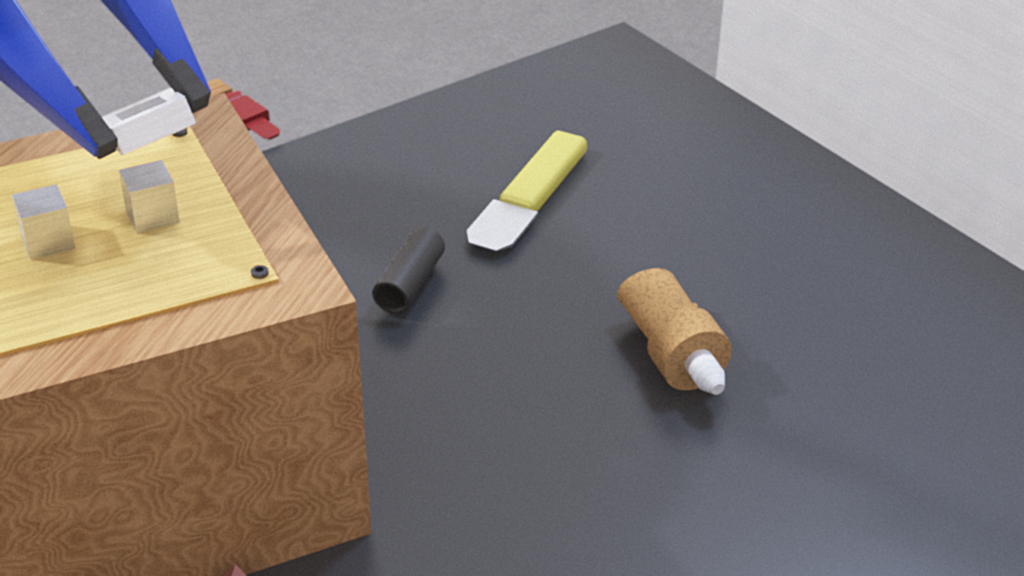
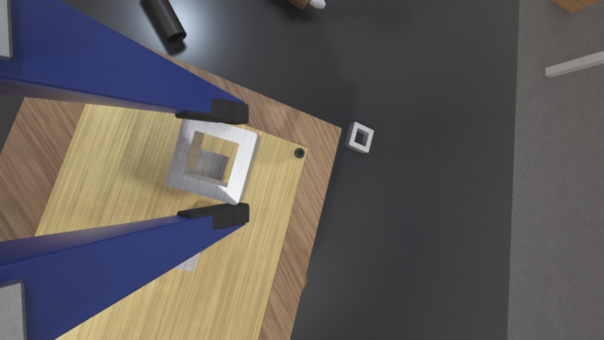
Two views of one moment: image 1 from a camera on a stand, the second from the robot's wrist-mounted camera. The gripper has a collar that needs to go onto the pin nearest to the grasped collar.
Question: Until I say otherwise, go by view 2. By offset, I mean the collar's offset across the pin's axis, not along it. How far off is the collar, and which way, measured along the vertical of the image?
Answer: 3.7 mm toward the top

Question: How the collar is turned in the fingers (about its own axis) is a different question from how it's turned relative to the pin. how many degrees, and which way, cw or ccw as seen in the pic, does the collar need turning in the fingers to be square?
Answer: 16° ccw

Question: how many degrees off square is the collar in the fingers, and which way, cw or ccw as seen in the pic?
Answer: 16° cw

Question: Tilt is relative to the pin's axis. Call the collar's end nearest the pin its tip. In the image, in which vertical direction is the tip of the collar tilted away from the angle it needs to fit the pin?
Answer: Up

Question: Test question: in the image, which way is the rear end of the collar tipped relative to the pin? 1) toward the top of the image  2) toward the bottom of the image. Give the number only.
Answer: 2

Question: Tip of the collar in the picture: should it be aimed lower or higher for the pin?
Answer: lower

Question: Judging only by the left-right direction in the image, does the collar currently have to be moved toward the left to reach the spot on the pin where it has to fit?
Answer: Yes

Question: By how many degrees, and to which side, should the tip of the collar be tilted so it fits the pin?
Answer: 24° to the left

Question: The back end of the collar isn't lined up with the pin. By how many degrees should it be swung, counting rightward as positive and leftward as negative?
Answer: +24°
